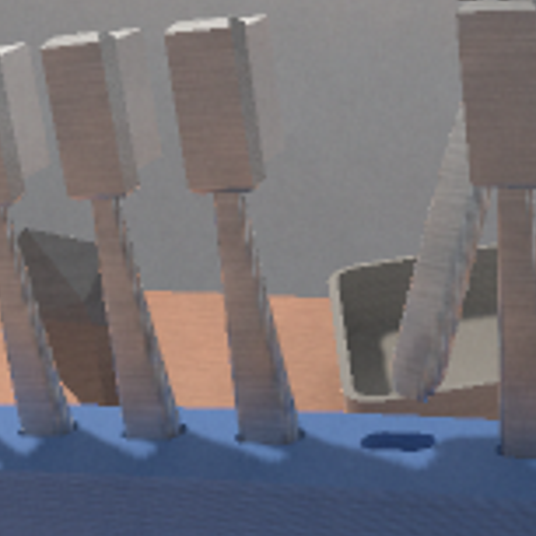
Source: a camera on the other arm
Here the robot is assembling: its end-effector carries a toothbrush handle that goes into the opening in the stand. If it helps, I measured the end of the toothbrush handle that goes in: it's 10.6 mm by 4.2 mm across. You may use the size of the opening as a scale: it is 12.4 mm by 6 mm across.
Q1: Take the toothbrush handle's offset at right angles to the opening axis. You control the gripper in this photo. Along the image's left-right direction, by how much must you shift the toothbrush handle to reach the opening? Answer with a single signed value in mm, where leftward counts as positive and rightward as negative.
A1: +2.9 mm
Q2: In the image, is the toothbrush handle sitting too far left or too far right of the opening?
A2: Right
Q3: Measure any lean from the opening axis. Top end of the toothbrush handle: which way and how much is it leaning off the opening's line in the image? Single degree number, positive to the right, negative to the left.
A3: 21°
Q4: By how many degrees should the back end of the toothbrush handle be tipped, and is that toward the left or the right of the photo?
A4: 21°, toward the left.
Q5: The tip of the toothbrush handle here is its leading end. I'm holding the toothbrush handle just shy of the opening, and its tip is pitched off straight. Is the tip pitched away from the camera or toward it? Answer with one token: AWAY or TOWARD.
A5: TOWARD
